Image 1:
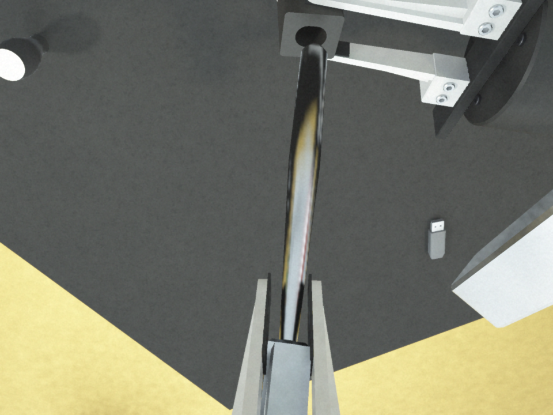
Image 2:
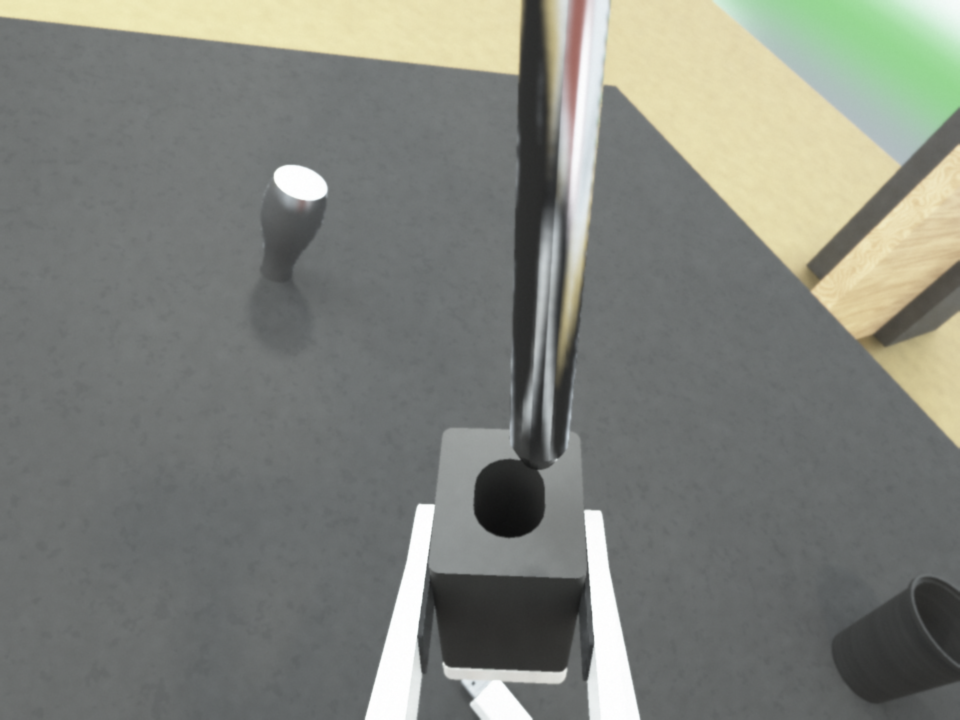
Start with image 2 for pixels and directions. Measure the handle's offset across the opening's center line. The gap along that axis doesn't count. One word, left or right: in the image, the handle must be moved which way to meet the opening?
left
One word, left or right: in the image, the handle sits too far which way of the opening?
right
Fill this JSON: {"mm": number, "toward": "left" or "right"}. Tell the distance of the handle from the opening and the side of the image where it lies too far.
{"mm": 3.7, "toward": "right"}
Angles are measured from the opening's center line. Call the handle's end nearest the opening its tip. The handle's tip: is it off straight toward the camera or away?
Toward, by 8°.
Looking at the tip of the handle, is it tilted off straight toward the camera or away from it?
Toward
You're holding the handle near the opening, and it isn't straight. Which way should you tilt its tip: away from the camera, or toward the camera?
away
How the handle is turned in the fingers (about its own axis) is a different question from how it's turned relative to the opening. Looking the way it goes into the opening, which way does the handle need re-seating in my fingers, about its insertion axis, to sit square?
Counterclockwise
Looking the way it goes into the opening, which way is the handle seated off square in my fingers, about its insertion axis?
Clockwise
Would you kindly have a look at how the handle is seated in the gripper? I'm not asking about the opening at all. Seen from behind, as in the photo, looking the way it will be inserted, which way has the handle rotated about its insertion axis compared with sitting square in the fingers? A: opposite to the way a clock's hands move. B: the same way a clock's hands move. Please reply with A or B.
B
